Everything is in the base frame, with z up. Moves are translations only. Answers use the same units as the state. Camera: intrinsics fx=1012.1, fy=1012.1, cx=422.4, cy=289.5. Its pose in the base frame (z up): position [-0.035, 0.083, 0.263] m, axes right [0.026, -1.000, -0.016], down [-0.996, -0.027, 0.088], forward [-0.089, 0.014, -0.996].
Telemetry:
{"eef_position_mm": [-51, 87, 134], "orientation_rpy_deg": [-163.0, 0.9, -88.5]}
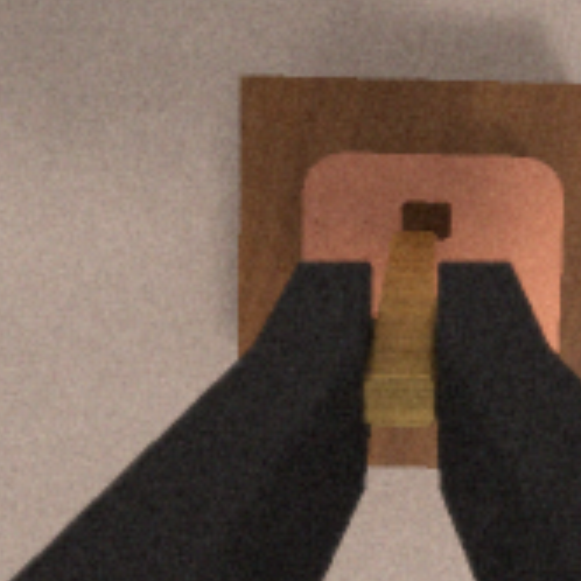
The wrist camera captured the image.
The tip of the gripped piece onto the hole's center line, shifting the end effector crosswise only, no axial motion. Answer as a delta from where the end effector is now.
[5, -2, 0]
